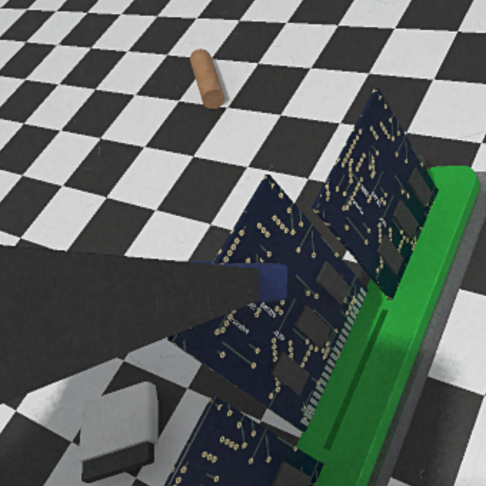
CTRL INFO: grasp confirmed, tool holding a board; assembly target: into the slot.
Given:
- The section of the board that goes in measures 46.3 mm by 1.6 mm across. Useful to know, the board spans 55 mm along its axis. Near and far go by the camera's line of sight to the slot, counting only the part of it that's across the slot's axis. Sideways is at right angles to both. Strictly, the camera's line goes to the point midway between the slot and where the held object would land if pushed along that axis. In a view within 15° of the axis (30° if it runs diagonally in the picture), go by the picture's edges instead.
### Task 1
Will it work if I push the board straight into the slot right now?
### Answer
Yes. It's lined up and straight, so slide it straight in.
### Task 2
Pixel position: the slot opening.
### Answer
(357, 375)
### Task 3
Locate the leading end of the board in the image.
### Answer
(336, 357)
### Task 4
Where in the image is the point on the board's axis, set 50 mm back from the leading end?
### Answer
(233, 261)
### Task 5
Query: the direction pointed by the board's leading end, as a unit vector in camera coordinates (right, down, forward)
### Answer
[0.48, 0.57, 0.67]
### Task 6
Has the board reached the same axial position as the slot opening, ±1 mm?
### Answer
no
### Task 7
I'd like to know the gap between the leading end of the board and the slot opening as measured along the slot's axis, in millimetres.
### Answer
13 mm
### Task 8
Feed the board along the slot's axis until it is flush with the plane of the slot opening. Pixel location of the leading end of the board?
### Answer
(357, 375)
